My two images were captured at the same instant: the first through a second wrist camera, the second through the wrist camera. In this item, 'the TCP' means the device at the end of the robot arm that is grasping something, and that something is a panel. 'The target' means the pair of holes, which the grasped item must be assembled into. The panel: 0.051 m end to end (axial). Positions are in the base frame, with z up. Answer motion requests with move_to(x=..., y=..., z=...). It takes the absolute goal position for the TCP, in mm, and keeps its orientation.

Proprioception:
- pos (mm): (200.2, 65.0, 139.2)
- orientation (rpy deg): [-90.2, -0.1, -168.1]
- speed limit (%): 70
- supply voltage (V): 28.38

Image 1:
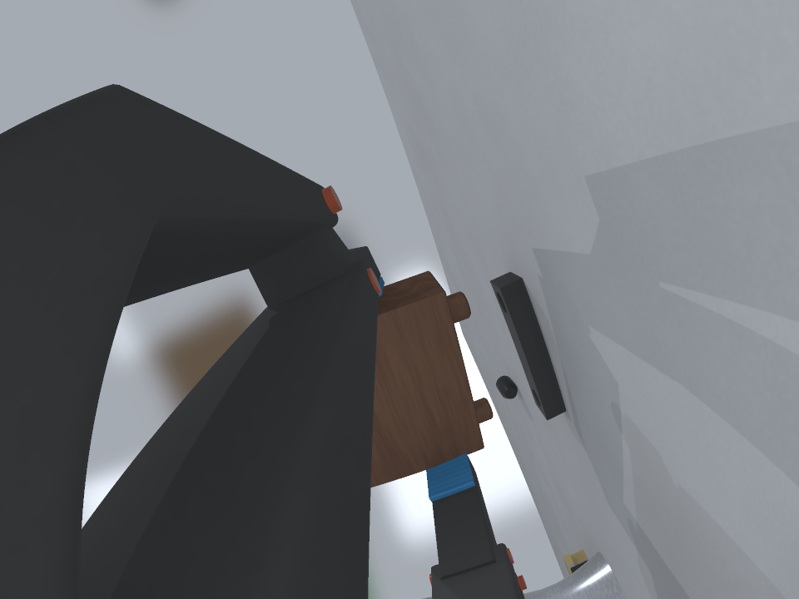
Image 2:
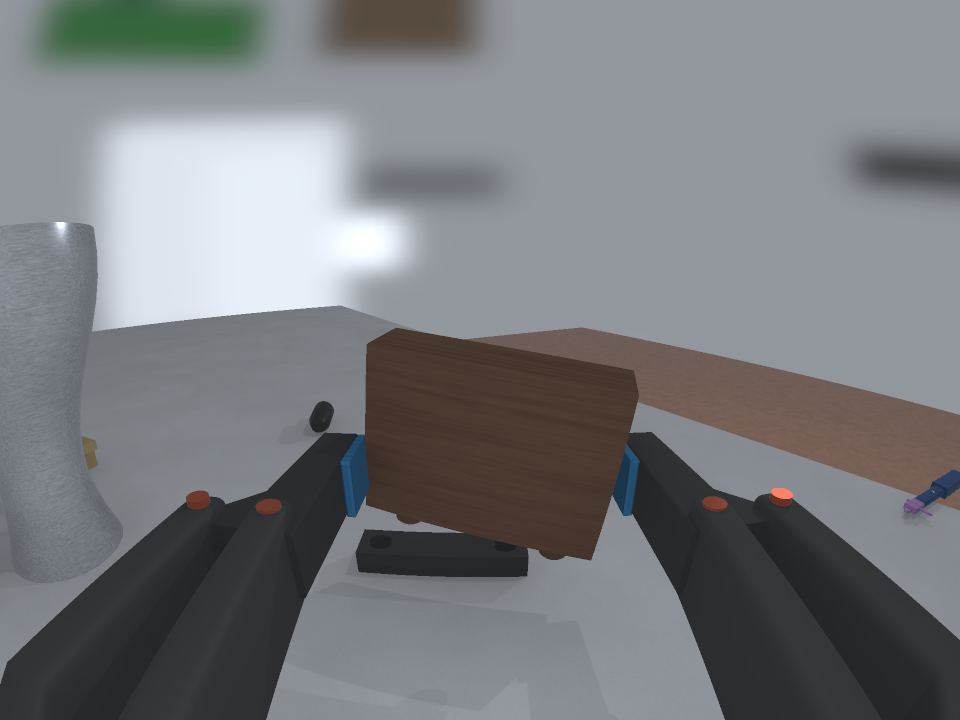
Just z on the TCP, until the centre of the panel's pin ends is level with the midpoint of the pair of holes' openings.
move_to(x=200.2, y=65.0, z=123.8)

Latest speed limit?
70%

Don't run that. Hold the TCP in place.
move_to(x=200.2, y=65.0, z=139.2)
